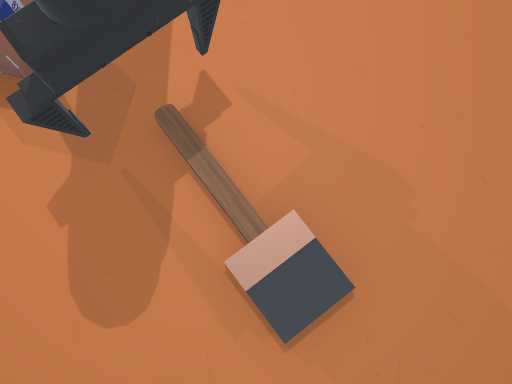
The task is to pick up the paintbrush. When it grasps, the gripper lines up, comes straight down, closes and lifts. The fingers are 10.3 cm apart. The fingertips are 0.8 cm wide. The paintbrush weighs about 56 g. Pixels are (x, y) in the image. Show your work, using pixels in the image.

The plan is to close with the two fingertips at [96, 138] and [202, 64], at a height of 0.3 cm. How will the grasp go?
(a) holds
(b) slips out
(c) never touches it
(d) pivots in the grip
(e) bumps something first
Way in: clear.
Between the pads: nothing. They close 1.0 cm to the side of it.
Answer: c
